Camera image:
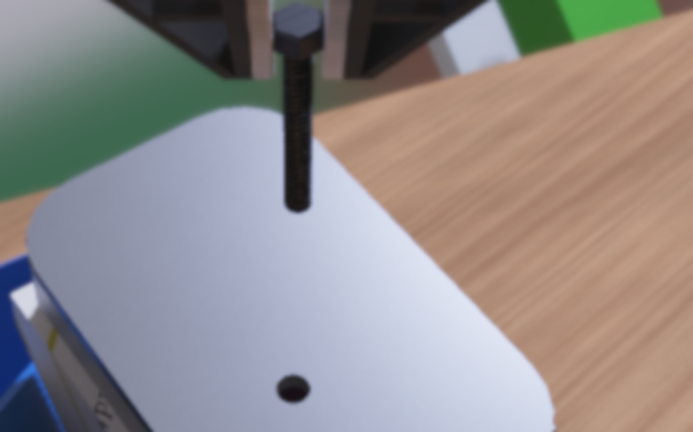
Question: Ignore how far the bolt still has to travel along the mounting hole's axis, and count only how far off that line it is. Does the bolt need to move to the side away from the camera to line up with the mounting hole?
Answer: No
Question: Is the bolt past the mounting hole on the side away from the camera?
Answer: Yes
